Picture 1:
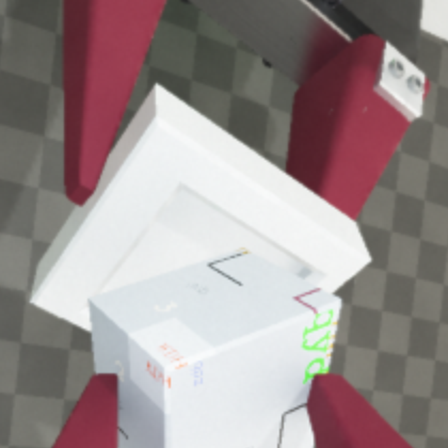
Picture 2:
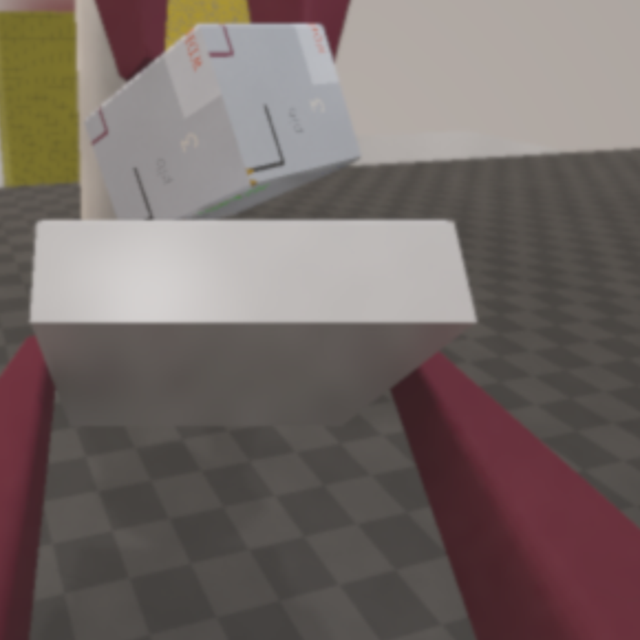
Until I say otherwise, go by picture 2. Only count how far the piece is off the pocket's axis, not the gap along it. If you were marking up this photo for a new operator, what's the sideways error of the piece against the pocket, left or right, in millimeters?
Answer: Right, 8.5 mm
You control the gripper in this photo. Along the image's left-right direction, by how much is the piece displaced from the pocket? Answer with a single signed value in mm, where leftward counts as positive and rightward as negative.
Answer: -8.5 mm
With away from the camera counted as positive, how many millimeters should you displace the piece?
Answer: -1.8 mm
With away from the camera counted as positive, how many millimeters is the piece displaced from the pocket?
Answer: 1.8 mm
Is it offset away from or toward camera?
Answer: Away
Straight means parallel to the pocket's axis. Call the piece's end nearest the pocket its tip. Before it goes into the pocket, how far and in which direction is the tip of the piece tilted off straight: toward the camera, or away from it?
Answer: 30° away from the camera
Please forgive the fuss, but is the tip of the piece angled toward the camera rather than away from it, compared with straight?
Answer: No
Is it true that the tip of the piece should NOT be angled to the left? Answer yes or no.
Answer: no
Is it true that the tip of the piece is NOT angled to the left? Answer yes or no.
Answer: yes
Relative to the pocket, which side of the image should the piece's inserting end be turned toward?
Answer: Left
